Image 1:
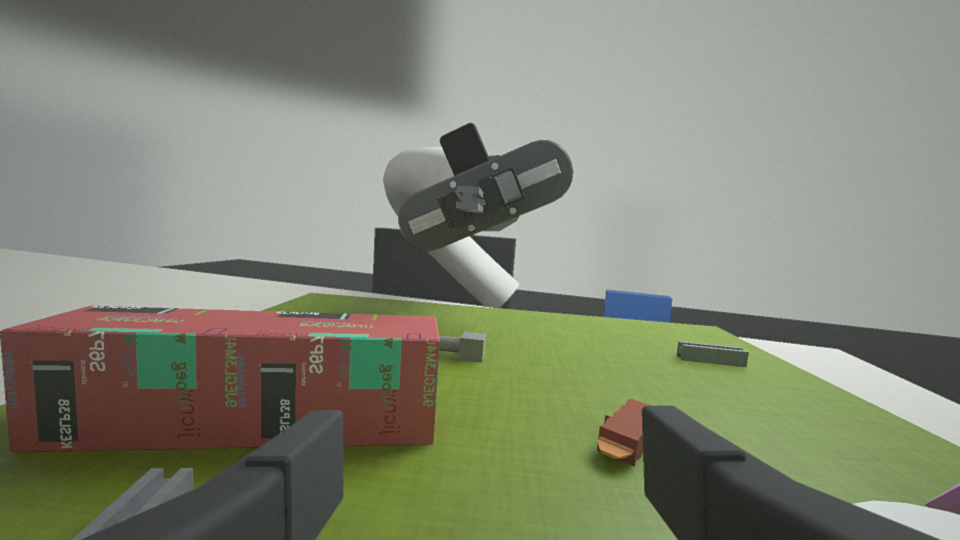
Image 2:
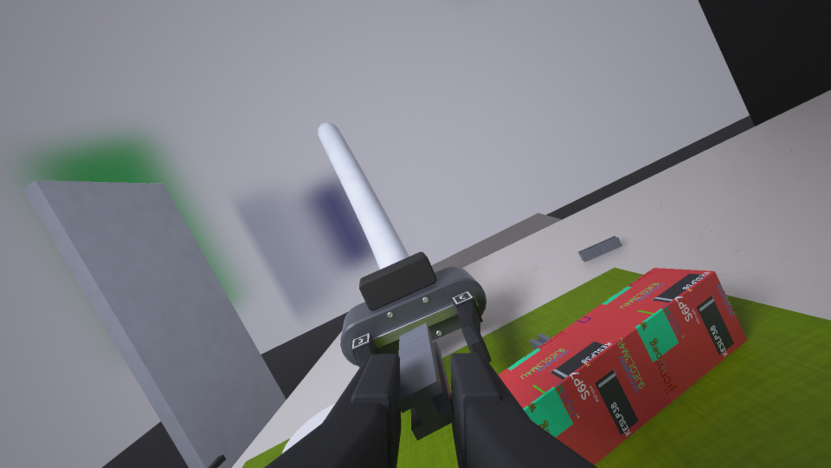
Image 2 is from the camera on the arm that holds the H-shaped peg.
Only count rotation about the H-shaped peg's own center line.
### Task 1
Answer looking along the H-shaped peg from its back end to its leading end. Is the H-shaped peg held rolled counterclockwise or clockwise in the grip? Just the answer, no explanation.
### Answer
Counterclockwise

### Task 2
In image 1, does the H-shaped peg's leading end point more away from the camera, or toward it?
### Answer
Toward
